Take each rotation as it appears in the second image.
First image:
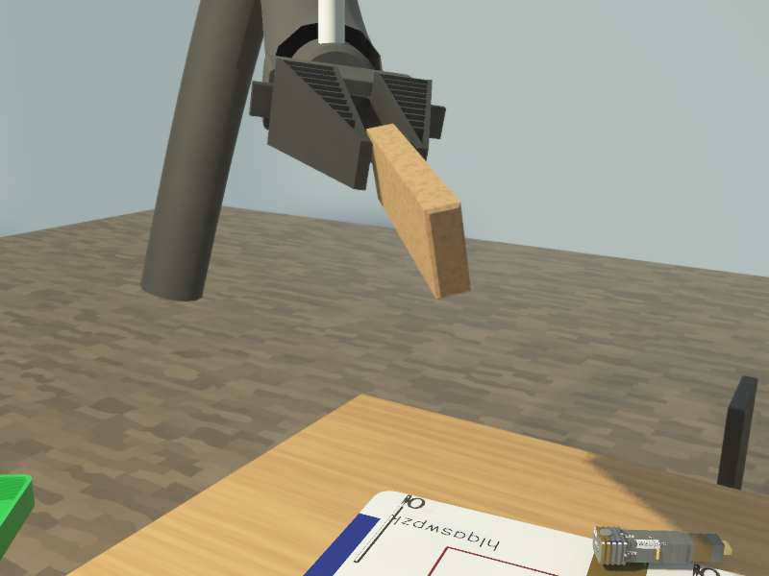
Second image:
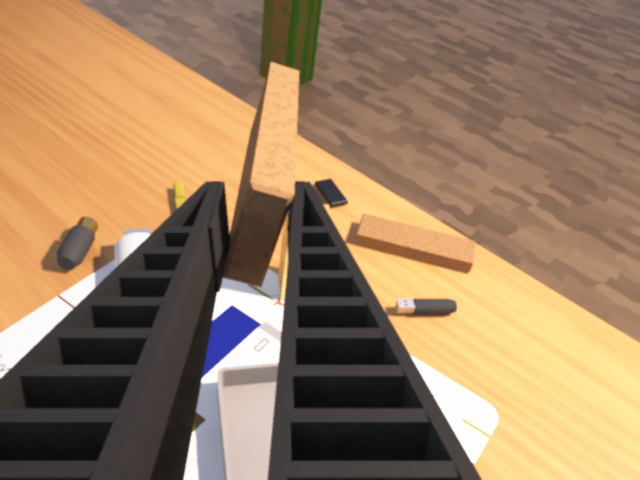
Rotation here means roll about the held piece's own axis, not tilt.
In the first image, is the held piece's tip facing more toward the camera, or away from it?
Toward
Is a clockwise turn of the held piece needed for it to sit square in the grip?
No
